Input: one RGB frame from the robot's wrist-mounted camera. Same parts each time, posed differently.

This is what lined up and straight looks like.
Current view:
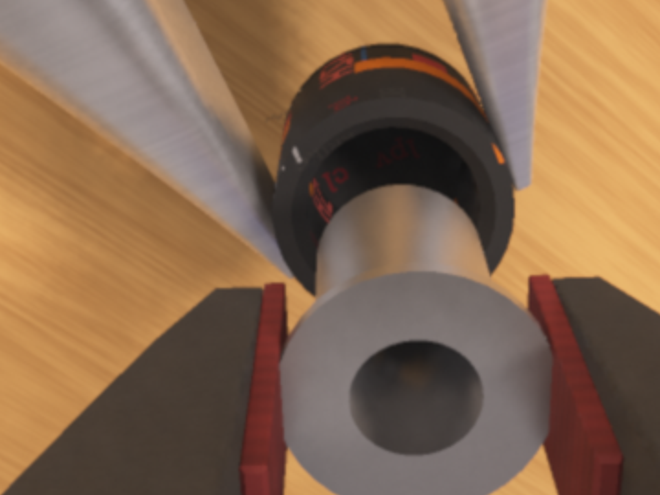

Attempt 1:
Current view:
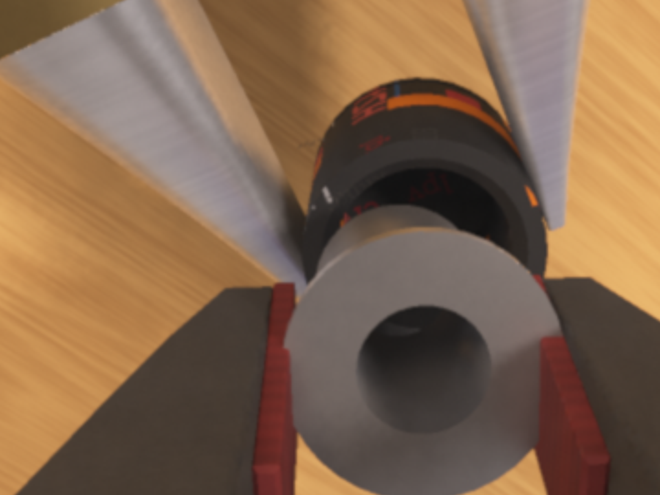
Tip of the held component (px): [397, 285]
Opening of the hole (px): [424, 256]

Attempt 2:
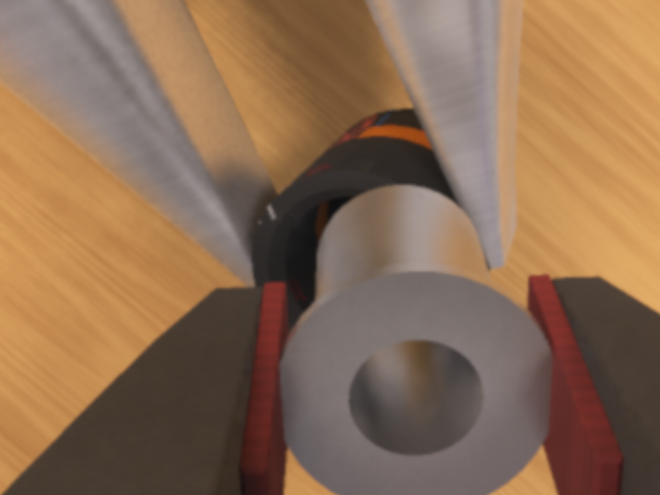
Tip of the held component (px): [399, 262]
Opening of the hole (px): [356, 278]

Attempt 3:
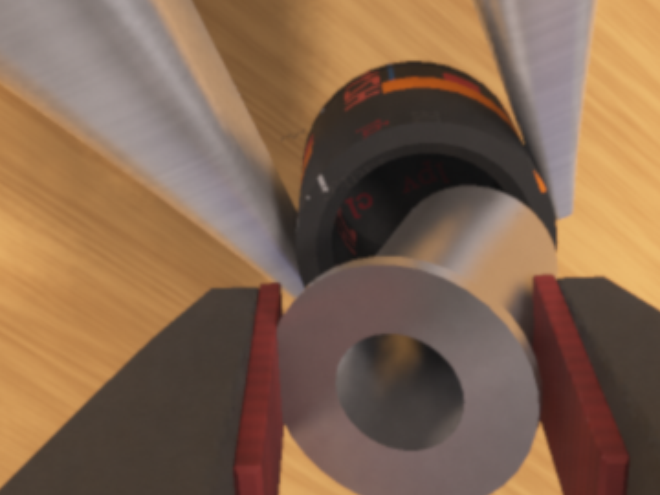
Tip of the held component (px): [474, 264]
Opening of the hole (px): [426, 248]

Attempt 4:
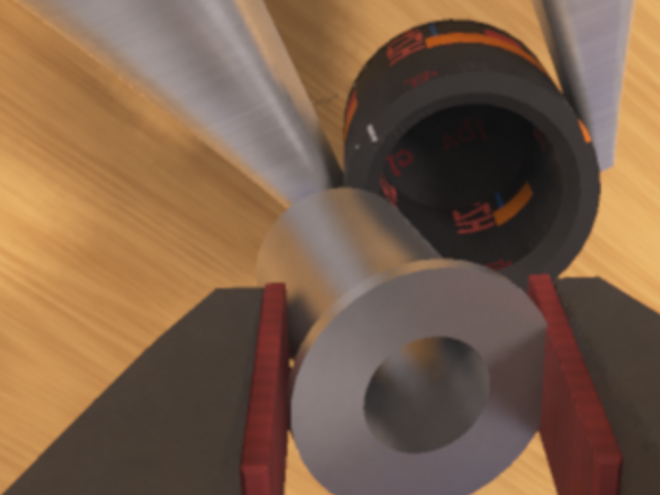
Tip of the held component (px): [336, 266]
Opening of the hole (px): [472, 197]
